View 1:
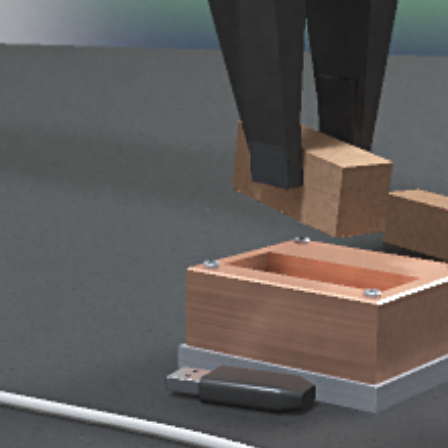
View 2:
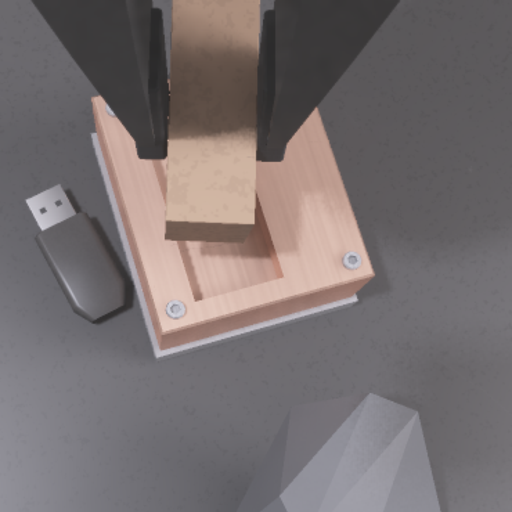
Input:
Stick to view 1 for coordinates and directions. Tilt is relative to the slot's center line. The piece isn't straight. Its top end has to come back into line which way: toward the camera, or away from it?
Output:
away
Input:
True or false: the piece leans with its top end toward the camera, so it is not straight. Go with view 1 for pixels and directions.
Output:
True
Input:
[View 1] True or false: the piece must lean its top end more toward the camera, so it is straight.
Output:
False
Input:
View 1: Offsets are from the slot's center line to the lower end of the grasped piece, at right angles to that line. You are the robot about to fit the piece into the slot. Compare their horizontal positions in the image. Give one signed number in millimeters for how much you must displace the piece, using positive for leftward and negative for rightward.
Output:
-5.4 mm
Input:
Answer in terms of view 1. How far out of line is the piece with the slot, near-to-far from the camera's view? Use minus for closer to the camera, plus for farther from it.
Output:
+3.7 mm
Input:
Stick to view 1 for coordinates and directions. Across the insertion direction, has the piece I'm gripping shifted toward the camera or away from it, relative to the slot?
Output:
It has shifted away from the camera.
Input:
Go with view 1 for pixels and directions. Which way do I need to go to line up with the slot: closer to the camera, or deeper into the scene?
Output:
Closer to the camera.
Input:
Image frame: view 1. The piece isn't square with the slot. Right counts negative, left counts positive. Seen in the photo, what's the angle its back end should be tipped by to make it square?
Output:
4°
